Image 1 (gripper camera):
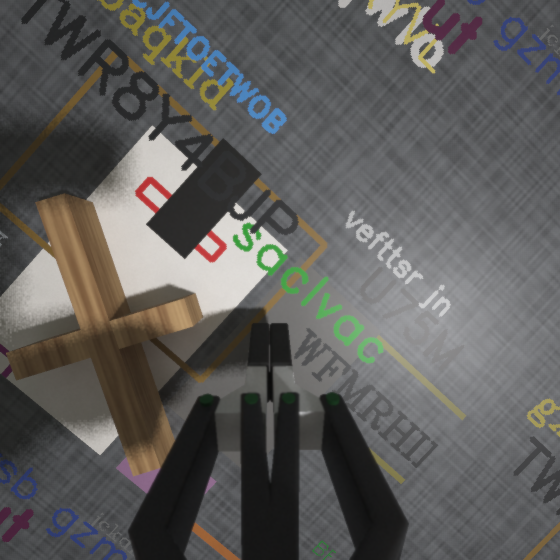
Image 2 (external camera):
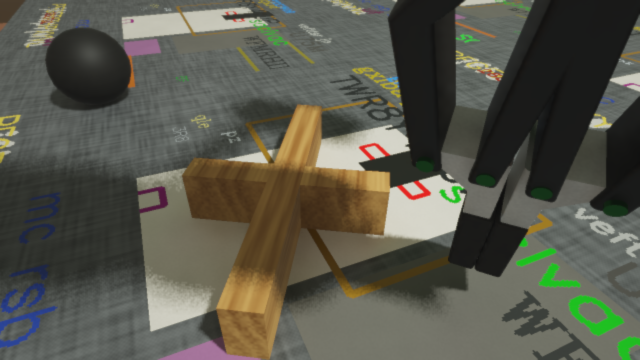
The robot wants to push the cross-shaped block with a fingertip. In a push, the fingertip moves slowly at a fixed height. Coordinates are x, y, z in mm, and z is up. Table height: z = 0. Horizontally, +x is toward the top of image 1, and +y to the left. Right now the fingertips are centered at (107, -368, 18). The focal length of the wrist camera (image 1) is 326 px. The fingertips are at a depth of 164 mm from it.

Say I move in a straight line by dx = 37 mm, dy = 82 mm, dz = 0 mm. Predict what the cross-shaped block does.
It slides, and turns counterclockwise by about 45° (seen from above).

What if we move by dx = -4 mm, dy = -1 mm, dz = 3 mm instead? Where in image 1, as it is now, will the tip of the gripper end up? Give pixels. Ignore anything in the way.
(272, 349)

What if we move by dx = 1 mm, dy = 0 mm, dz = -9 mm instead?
(269, 334)
